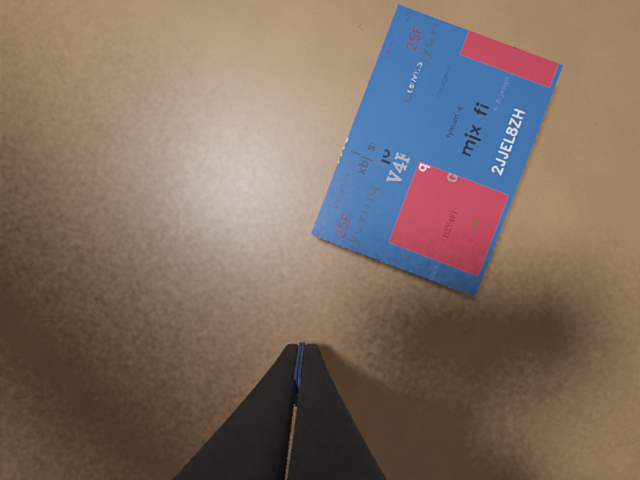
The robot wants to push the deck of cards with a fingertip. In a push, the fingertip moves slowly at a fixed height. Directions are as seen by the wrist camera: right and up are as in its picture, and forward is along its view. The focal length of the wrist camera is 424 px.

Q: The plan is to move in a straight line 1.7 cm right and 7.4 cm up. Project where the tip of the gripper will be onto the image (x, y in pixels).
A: (345, 165)

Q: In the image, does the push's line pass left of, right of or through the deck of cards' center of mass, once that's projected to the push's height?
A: Left of it

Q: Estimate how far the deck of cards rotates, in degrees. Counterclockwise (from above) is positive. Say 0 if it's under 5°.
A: -22
